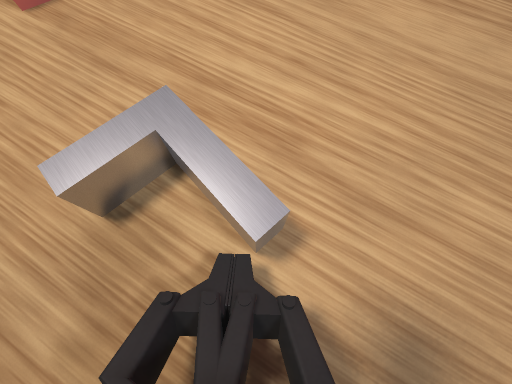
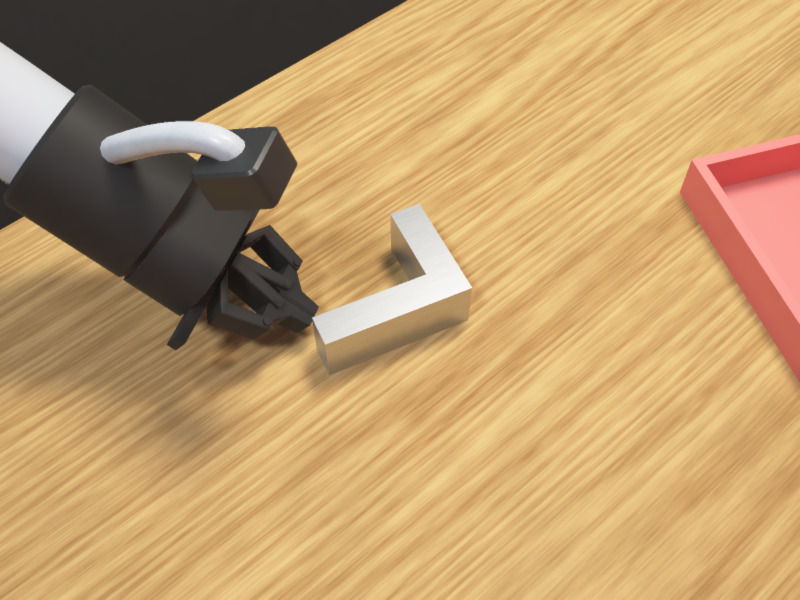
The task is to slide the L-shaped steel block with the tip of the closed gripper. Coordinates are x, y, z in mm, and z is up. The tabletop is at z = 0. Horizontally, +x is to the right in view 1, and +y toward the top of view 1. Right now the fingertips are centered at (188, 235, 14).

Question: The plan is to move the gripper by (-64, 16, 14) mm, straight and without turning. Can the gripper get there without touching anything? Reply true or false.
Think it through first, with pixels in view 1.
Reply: Path of the gripper's tip: (234, 266) to (79, 222)
Height above the table: 14 mm to 28 mm
Nothing is in the way.
Answer: true
